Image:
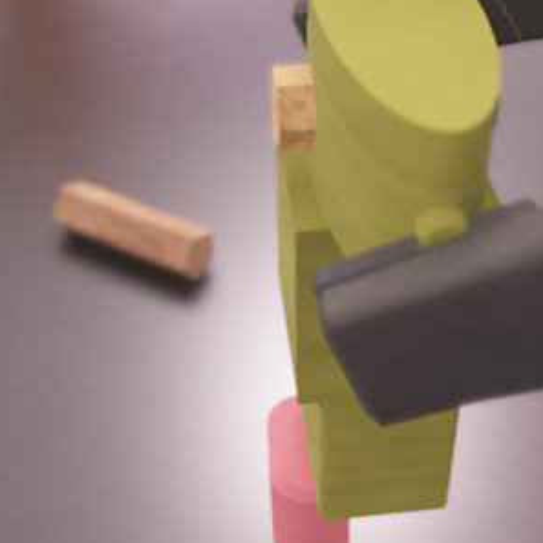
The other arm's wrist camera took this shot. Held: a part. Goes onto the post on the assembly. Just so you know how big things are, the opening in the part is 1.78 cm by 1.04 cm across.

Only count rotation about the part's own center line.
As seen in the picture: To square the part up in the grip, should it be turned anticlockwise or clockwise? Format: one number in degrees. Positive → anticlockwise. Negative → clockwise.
-3
